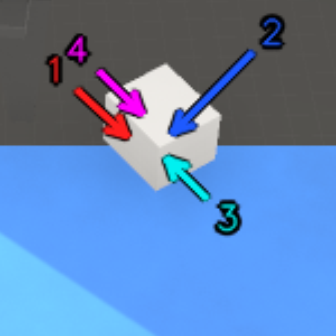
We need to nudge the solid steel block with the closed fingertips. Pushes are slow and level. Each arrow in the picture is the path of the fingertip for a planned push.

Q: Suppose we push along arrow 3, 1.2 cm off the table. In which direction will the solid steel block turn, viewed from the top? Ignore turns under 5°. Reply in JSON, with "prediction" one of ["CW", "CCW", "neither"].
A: {"prediction": "CW"}
